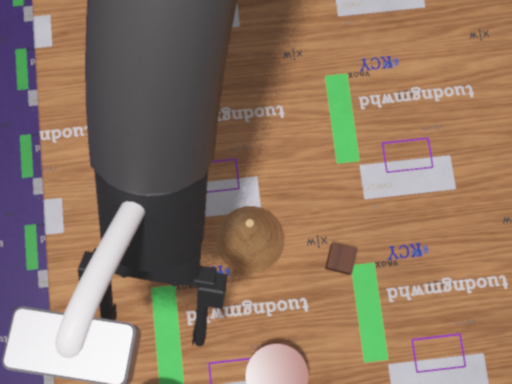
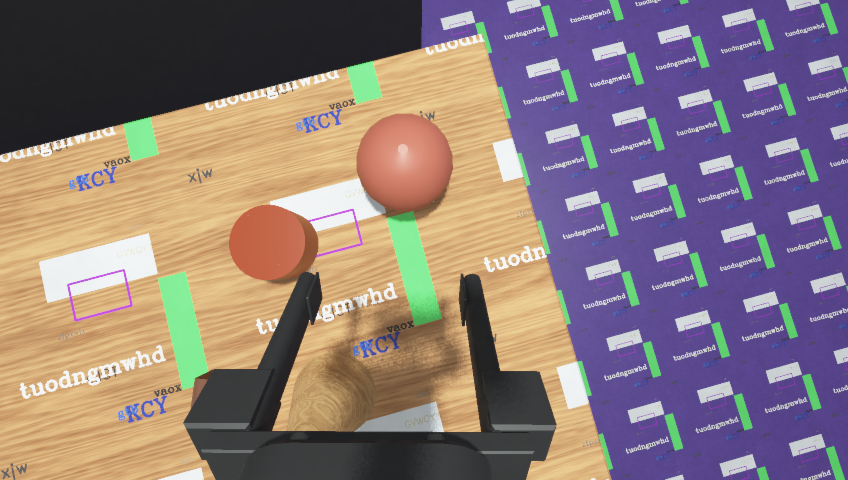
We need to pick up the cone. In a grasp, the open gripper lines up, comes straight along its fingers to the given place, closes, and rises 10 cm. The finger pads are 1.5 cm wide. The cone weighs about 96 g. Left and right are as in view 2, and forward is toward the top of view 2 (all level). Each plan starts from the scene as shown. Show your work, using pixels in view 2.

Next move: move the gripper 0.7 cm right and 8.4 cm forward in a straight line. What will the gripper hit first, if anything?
Path of the gripper's tip: (390, 285) to (406, 100)
Height above the table: 16.0 cm to 16.0 cm
Nothing is in the way.
Answer: Nothing

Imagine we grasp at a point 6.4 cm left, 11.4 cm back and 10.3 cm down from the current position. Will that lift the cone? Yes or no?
Open fingertips: (262, 445) and (352, 445)
Their height above the table: 5.7 cm
Way in: clear.
The fingers overlap it by 1.0 cm from their tips.
They meet a corner or a slope.
That's too steep for friction to hold.
Answer: No

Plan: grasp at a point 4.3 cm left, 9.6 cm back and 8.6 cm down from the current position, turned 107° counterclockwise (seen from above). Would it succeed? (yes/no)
Open fingertips: (320, 382) and (346, 475)
Their height above the table: 7.4 cm
Way in: clear.
The fingers overlap it by 0.5 cm from their tips.
They only catch its edge, so the first finger pushes it aside.
Answer: no

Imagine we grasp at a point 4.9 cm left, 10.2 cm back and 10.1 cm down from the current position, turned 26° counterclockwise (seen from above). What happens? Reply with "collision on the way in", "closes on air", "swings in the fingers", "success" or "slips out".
Open fingertips: (288, 447) and (370, 408)
Their height above the table: 5.9 cm
Way in: clear.
The fingers overlap it by 2.1 cm from their tips.
Width at the pads: 3.5 cm
Once gripped, the pads press on it about 20° from head-on.
Weight: about 96 g
Center of mass: (325, 408)
The pads can hold that.
Answer: success

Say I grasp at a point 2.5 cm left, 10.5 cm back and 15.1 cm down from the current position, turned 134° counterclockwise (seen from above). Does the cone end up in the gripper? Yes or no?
Open fingertips: (347, 377) and (398, 433)
Their height above the table: 0.8 cm
Way in: a finger hits the cone at (347, 379).
Answer: No

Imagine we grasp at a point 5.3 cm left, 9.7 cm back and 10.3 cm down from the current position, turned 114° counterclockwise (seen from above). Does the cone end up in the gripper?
Open fingertips: (307, 378) and (341, 461)
Their height above the table: 5.6 cm
Way in: clear.
The fingers overlap it by 2.4 cm from their tips.
Width at the pads: 3.6 cm
Once gripped, the pads press on it about 20° from head-on.
Weight: about 96 g
Center of mass: (325, 408)
The pads can hold that.
Answer: Yes.

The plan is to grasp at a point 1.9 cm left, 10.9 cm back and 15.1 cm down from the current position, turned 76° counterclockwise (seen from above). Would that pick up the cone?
Open fingertips: (370, 448) and (389, 373)
Their height above the table: 0.9 cm
Way in: clear.
Between the pads: nothing. They close 0.5 cm short of it.
Answer: No.

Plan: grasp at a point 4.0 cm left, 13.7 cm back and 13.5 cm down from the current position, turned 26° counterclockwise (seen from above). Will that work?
Open fingertips: (313, 473) and (386, 438)
Their height above the table: 2.4 cm
Way in: clear.
Between the pads: nothing. They close 1.2 cm short of it.
Answer: No
